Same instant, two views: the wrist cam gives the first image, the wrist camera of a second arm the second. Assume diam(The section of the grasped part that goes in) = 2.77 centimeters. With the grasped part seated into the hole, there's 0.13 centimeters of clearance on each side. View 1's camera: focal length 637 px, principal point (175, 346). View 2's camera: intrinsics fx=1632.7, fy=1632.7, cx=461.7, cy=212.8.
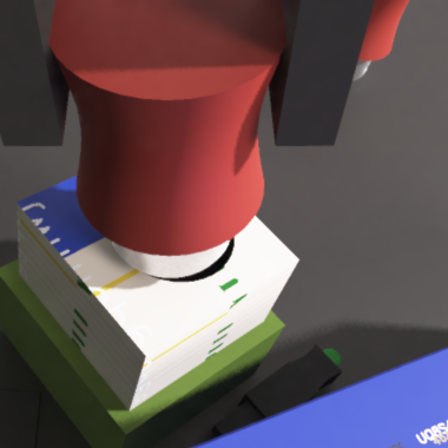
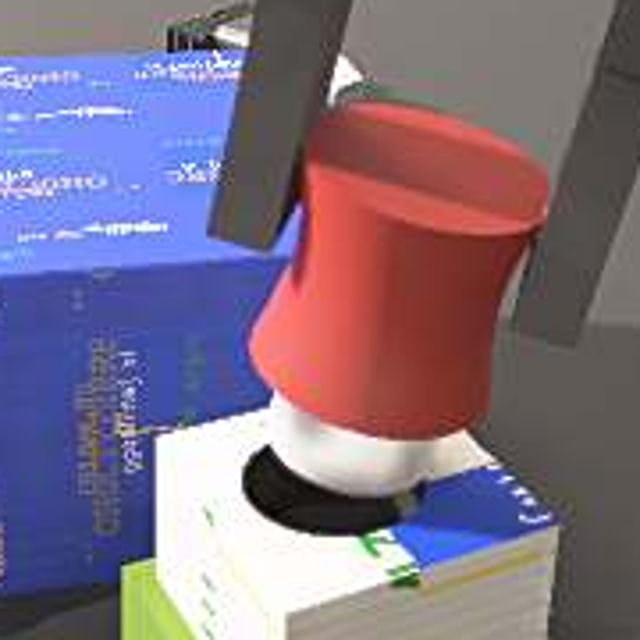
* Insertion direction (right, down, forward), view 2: [-0.08, 0.90, 0.44]
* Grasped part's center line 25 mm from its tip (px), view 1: (169, 147)
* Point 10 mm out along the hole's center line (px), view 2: (336, 428)
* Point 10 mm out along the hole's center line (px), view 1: (181, 201)
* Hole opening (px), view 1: (173, 230)

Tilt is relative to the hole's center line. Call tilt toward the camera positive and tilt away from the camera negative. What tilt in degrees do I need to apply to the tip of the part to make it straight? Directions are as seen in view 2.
+1.6°

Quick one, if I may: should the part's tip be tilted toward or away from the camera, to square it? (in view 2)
Toward
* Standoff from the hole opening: 4.5 mm
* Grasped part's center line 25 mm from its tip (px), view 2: (386, 316)
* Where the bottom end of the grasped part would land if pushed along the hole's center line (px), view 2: (348, 467)
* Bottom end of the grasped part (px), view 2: (349, 444)

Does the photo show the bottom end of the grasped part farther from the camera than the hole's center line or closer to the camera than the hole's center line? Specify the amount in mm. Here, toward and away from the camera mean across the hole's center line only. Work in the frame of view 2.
3.8 mm farther

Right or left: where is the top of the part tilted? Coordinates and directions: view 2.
right

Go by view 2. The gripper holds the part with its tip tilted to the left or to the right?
The tip is tilted to the left.
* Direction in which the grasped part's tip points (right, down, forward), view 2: [-0.26, 0.86, 0.44]
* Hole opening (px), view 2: (333, 480)
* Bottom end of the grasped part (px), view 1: (170, 231)
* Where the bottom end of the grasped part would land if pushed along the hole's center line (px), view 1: (167, 243)
